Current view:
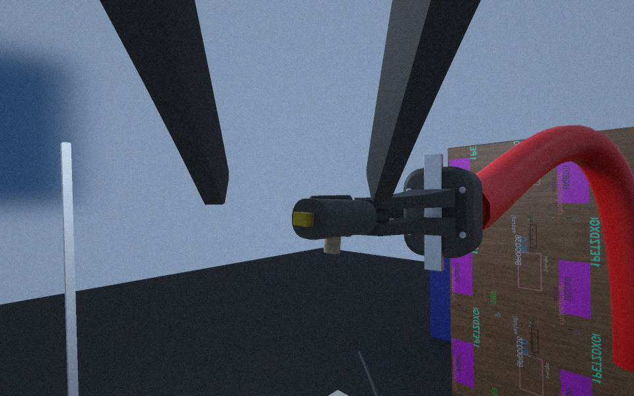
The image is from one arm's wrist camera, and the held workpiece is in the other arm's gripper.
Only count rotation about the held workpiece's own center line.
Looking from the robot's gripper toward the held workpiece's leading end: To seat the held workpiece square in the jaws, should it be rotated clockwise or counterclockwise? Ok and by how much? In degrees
5 degrees clockwise
